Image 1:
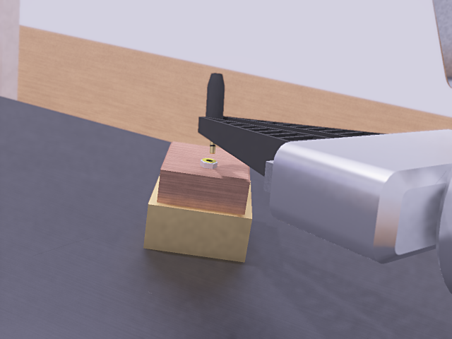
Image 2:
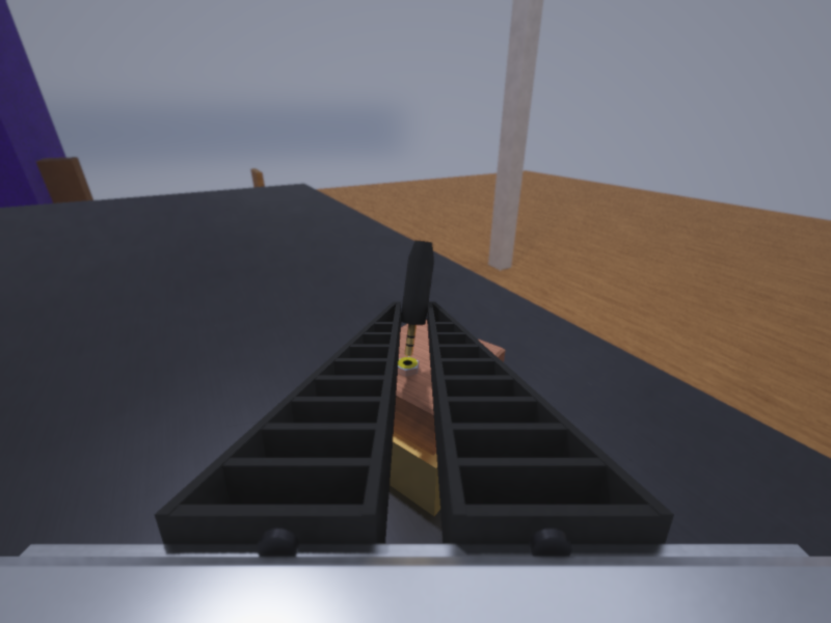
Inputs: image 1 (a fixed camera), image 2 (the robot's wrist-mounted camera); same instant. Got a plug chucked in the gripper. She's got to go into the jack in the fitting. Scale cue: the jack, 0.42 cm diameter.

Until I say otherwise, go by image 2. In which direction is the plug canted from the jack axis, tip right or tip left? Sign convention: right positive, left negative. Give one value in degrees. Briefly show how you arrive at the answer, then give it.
Tip at (408, 355)
30 mm back along its center line: (418, 283)
If it were straight, that would be at (407, 288)
The difference has a component of 10.7 px right
At about 2.59 px/mm, that's 10.7 / 2.59 = 4.1 mm
Its rear end leans asin(4.1 / 30) = 8° that way, so its tip points left
Answer: -8
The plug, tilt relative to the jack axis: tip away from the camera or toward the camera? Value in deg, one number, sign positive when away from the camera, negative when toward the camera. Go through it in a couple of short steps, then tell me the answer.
If it were straight, the plug would be seen about 56° from end-on
It's seen about 74° from end-on
Its rear end leans 74 - 56 = 18° away from the camera, so its tip points toward the camera
Answer: -18
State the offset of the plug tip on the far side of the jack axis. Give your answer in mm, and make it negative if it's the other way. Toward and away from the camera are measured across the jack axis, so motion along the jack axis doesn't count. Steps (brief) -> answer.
Image 2: tip at (408, 355), jack at (407, 362)
Image 1: tip at (212, 153), jack at (209, 160)
Let g be the gap along the axis, d the offset away from image 2's camera, and s the offset to the right in image 2
s ≈ 0.3 mm
In image 2 it looks 3.0 mm out along the axis: 0.82 g + 0.57 d = 3.0
In image 1 it looks 1.2 mm across the axis (right is positive): -0.63 d + 0.78 s = 1.2
Solving: g = 4.7 mm, d = -1.5 mm
Answer: -1.5
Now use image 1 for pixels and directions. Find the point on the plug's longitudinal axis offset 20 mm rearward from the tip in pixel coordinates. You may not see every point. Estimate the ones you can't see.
(214, 119)
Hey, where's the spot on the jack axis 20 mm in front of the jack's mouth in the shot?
(213, 127)
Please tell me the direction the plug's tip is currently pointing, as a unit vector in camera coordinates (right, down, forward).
[-0.06, 1.00, 0.00]
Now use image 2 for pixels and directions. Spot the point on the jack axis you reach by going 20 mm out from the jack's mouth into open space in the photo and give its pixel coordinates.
(407, 320)
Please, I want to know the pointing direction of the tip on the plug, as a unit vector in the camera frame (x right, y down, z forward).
[-0.13, 0.98, 0.16]
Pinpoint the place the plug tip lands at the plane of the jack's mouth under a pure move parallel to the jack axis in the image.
(408, 364)
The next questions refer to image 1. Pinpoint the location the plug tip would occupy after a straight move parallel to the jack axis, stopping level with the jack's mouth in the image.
(211, 161)
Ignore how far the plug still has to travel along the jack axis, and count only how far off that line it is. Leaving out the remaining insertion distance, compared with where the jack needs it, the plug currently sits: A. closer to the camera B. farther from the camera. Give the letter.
A
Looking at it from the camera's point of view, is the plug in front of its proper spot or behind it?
front
